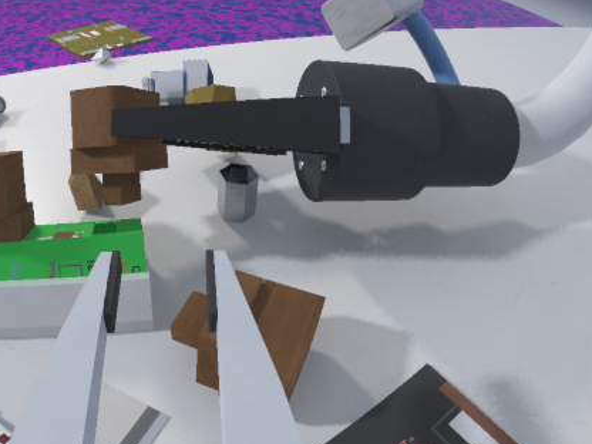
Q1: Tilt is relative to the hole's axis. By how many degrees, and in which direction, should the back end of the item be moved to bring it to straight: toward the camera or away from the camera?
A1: 3°, toward the camera
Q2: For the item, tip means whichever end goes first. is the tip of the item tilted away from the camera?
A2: no
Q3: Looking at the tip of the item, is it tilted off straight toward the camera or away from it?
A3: Toward
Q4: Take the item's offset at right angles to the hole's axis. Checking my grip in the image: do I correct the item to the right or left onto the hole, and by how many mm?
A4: Left, 10 mm
